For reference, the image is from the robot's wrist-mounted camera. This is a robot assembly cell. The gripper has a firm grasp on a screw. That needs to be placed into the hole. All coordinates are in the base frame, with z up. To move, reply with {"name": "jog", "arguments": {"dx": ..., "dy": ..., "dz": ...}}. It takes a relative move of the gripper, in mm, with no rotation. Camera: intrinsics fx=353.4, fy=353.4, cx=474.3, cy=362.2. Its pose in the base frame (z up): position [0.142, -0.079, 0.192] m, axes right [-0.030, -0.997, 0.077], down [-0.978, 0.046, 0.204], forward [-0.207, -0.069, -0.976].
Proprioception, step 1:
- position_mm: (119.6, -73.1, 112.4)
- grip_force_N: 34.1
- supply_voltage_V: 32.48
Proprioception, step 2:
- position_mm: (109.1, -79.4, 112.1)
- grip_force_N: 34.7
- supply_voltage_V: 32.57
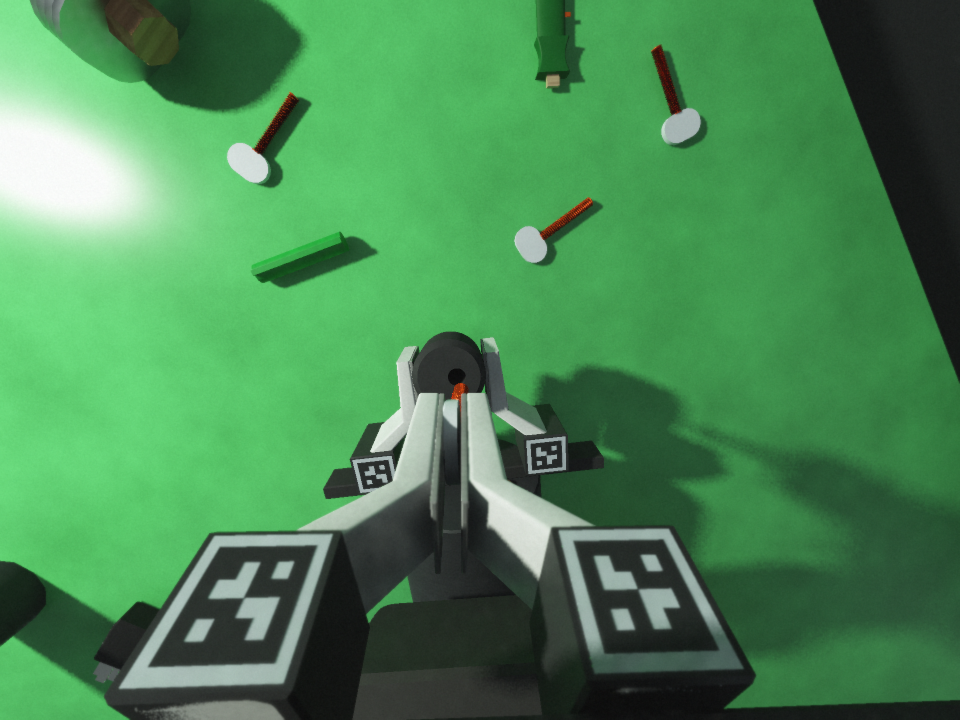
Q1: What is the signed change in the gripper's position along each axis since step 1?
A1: (-10.5, -6.3, -0.3)
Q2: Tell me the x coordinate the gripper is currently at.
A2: 109.1 mm
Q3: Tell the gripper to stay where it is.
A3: {"name": "jog", "arguments": {"dx": 0.0, "dy": 0.0, "dz": 0.0}}
